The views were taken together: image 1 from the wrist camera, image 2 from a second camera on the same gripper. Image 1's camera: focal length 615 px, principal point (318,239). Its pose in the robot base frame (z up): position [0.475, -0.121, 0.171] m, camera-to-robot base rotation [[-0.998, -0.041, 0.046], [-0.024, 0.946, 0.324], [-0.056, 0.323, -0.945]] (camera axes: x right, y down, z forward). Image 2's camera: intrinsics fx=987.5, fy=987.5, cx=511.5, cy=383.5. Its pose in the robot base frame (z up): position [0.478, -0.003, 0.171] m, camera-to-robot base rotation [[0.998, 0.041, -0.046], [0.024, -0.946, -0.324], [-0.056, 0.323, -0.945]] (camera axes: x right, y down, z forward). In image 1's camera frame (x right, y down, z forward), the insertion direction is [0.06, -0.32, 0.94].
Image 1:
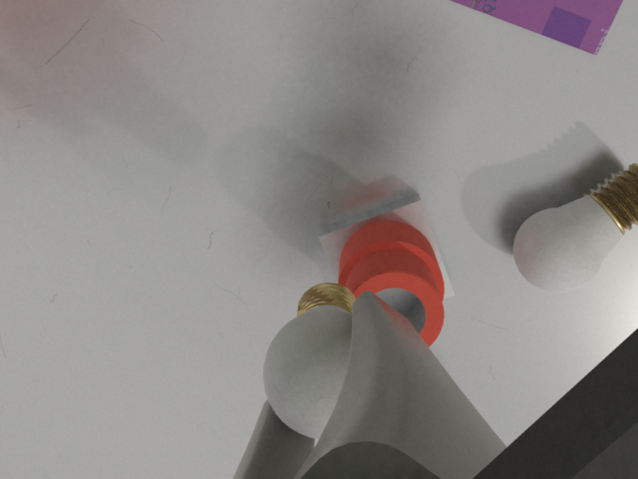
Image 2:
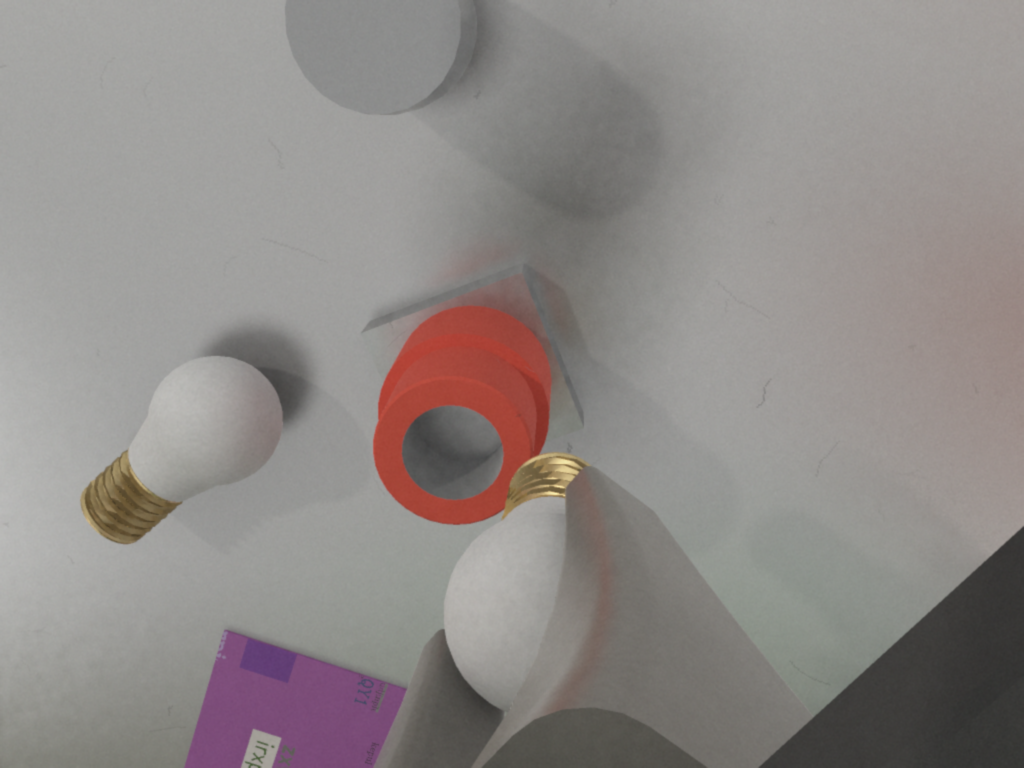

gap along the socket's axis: 4.9 mm
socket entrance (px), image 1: (394,317)
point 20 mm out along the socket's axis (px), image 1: (399,360)
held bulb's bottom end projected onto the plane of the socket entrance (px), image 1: (329,300)
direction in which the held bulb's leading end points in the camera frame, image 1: [0.02, -0.28, 0.96]
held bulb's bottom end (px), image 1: (328,309)
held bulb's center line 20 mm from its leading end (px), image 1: (327,350)
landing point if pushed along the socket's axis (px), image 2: (557,479)
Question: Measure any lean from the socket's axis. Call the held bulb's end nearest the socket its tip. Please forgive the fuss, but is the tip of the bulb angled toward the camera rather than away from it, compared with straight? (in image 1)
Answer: No
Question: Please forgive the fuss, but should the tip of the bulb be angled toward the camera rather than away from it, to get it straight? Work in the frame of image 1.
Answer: Yes
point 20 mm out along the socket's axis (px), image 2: (434,515)
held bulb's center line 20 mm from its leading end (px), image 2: (549,571)
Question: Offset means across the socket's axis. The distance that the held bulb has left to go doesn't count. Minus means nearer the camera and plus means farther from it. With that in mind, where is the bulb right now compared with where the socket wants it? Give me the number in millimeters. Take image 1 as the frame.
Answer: -4.4 mm
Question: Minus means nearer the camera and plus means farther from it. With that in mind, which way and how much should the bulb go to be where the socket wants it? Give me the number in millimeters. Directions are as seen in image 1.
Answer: +4.4 mm
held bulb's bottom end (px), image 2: (557,494)
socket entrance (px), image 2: (452,453)
